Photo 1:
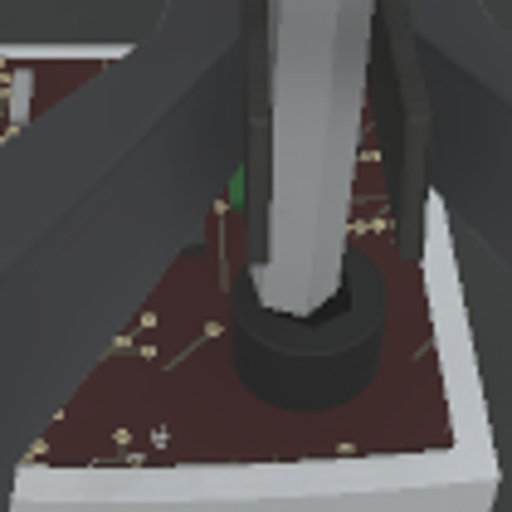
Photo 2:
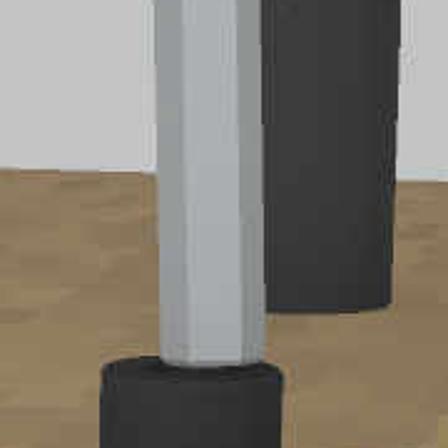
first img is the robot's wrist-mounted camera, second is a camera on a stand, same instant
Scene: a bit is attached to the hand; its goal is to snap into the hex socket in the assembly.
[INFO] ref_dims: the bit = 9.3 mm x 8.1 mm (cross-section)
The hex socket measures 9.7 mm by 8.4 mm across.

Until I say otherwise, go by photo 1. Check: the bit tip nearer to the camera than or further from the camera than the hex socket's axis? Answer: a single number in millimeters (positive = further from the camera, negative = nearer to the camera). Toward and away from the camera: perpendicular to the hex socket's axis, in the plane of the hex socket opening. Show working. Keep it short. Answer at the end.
Photo 1: leading end at [293, 283], hex socket at [309, 293]
Photo 2: leading end at [213, 363], hex socket at [192, 368]
Let g be the gap along the axis, d the offset away from photo 1's camera, and s the offset to the right in photo 1
s ≈ -1.7 mm
In photo 1 it looks 1.0 mm out along the axis: 0.58 g + 0.82 d + 0.01 s = 1.0
In photo 2 it looks 0.4 mm out along the axis: 0.99 g - 0.15 d - 0.04 s = 0.4
Solving: g = 0.5 mm, d = 0.9 mm
=> 0.9
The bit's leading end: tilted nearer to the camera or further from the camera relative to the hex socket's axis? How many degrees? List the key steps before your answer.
If it were straight, the bit would be seen about 36° from end-on
It's seen about 31° from end-on
Its upper end leans 36 - 31 = 5° nearer to the camera, so its leading end points further from the camera
=> Further, 5°
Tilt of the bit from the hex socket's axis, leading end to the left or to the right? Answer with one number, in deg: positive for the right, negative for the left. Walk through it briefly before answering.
Leading end at [293, 283]
30 mm back along its center line: [308, 122]
If it were straight, that would be at [301, 100]
The difference has a component of 8.0 px to the right
At about 10.96 px/mm, that's 8.0 / 10.96 = 0.7 mm
Its upper end leans asin(0.7 / 30) = 1° that way, so its leading end points to the left
=> -1
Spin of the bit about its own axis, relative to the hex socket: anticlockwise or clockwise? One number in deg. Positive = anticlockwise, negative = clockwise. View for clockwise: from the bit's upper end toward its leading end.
11
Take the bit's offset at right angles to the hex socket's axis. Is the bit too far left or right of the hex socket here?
left
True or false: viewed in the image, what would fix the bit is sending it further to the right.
True
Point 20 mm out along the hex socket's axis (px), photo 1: [316, 178]
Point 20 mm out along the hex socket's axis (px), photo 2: [198, 144]
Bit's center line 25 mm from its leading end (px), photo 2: [208, 81]
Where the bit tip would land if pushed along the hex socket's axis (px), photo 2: [213, 369]
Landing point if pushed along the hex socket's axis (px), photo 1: [293, 286]
